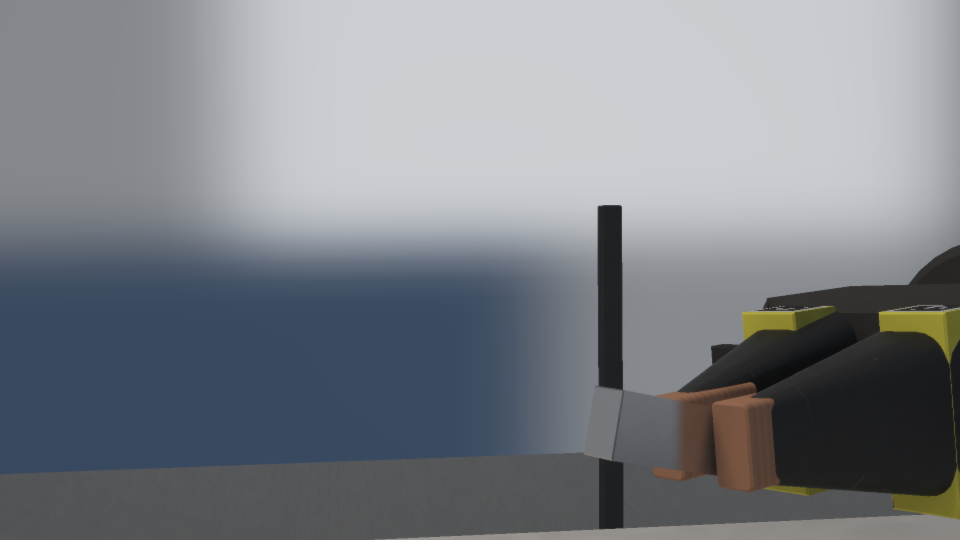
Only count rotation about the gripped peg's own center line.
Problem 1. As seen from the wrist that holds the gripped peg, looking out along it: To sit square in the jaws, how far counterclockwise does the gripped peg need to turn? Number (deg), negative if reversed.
-3
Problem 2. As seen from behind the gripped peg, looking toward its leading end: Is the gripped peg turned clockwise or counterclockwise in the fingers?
counterclockwise
